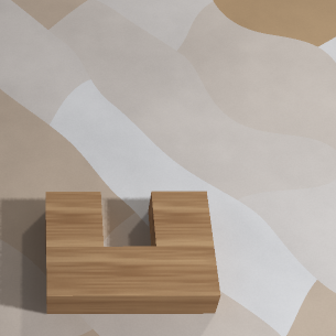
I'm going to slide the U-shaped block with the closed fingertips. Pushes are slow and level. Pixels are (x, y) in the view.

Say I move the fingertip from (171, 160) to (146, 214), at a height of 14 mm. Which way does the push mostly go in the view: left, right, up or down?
down

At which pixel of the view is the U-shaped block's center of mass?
(128, 256)

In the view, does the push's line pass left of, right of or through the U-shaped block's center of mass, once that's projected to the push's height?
Through it

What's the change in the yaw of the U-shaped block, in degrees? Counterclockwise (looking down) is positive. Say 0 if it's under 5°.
0
